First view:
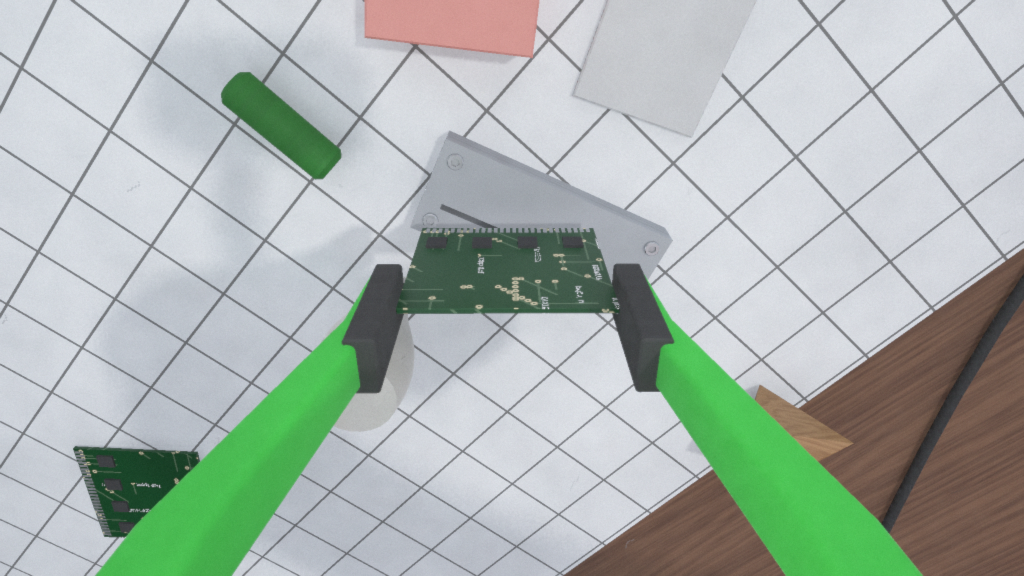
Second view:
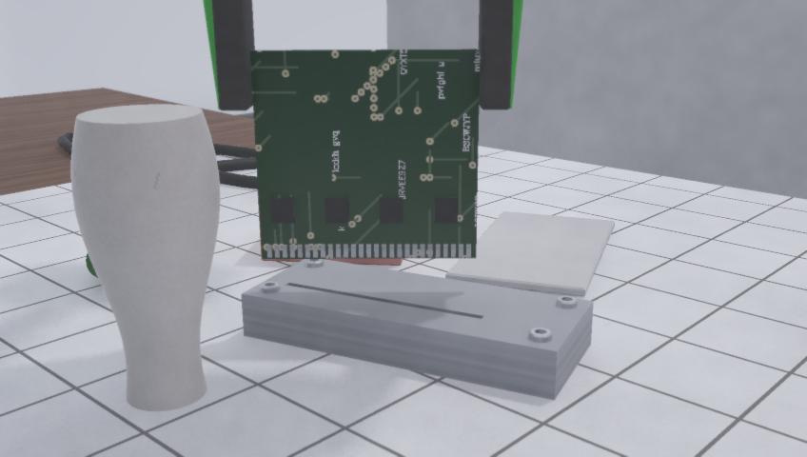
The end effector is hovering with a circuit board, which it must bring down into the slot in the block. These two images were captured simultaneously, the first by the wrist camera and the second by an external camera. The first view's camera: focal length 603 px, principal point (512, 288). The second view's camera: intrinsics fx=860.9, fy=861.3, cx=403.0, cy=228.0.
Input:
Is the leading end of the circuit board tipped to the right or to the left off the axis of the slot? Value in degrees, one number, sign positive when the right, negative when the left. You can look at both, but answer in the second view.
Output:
0
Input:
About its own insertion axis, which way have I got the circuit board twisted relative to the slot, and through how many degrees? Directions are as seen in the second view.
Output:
Counterclockwise, through 25 degrees.
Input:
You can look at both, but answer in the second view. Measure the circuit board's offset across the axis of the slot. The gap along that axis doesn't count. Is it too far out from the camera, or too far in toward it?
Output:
Too far out from the camera, 7.0 mm.
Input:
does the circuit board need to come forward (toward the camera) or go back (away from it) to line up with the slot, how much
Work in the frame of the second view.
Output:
forward, 7.0 mm
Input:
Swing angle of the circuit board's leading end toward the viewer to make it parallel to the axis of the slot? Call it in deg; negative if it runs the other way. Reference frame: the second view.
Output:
0
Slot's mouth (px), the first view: (516, 238)
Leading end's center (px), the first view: (507, 230)
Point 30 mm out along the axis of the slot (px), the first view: (517, 277)
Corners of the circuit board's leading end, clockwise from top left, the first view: (424, 227), (590, 227), (590, 232), (425, 232)
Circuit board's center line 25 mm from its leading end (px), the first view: (507, 262)
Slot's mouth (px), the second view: (379, 299)
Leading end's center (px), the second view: (368, 257)
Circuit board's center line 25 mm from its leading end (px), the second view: (367, 164)
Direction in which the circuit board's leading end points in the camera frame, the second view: [0.01, 0.96, 0.29]
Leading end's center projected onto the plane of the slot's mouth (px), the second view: (369, 290)
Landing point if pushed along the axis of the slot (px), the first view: (507, 220)
